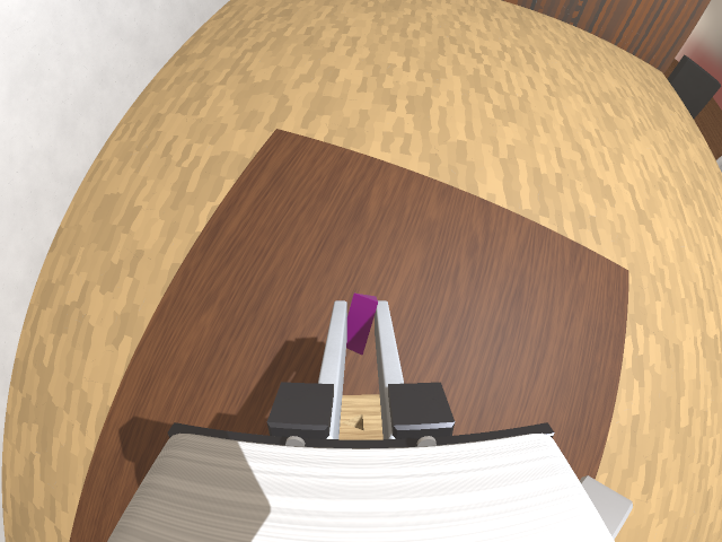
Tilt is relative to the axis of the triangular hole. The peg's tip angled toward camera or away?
toward
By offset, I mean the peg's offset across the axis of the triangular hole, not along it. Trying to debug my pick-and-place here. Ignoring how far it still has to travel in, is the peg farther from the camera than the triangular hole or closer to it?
Farther
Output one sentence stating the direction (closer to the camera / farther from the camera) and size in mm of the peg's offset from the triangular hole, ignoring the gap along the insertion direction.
The peg is 4.2 mm farther from the camera.
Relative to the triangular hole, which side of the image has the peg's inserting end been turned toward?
Left
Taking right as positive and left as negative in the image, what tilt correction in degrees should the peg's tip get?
16°
